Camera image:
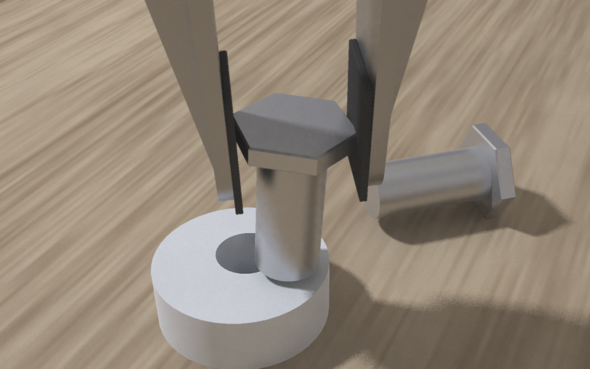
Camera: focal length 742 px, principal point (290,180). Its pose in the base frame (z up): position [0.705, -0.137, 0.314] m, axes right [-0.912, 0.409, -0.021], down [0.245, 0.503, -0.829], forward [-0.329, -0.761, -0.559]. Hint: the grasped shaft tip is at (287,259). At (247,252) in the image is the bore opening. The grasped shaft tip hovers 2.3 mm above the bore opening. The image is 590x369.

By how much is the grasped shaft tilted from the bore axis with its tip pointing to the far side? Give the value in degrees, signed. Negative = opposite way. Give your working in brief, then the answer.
If it were straight, the grasped shaft would be seen about 50° from end-on
It's seen about 49° from end-on
Its back end leans 50 - 49 = 1° to the near side, so its tip points to the far side
=> 1

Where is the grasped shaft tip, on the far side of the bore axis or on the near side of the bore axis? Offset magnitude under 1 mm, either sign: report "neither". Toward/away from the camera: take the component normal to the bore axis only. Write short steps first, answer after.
Tip at (287,259), bore at (247,252)
Gap along the axis ≈ 2.3 mm
Pushed straight in, it lands at (287,265)
Its miss has a component of 14.9 px to the near side
Scale that way ≈ 2.25 px/mm
Offset = 14.9 / 2.25 = 6.6 mm
=> near side

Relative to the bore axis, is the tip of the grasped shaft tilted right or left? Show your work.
Tip at (287,259)
30 mm back along its center line: (291,171)
If it were straight, that would be at (284,170)
The difference has a component of 7.4 px right
At about 3.86 px/mm, that's 7.4 / 3.86 = 1.9 mm
Its back end leans asin(1.9 / 30) = 4° that way, so its tip points left
=> left

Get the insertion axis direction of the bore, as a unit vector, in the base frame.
[0.00, 0.00, -1.00]

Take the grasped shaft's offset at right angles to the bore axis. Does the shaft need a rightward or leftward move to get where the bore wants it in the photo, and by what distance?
Leftward, 11.2 mm

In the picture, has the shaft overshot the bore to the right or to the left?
It has overshot to the right.

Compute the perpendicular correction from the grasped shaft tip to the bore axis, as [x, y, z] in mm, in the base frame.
[8.2, -10.2, 0.0]

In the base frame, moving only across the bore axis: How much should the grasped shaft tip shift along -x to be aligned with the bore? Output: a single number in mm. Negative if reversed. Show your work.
Move right ≈ -11.2 mm, along [-0.93, 0.36, 0.00]
Move to the far side ≈ 6.6 mm, along [-0.36, -0.93, 0.00]
x: -11.2 × -0.93 + 6.6 × -0.36 = 8.0 mm
=> -8.0

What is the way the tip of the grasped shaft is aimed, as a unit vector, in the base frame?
[0.05, -0.05, -1.00]
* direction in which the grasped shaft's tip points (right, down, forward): [-0.04, 0.82, 0.58]
